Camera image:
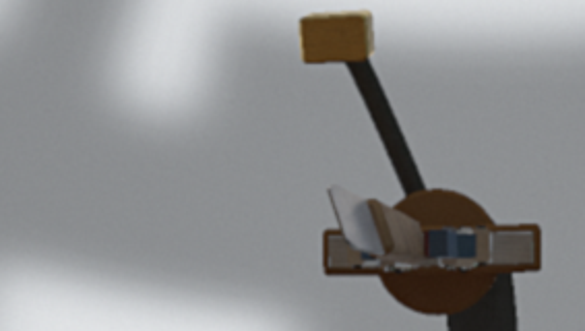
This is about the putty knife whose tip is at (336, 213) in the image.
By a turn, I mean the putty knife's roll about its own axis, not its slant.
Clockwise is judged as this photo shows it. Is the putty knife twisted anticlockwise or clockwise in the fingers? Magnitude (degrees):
anticlockwise, 18.9°
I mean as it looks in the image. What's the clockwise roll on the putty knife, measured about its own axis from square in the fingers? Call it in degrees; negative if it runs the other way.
-18.9
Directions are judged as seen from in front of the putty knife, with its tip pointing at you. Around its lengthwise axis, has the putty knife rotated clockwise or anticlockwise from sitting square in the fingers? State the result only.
anticlockwise
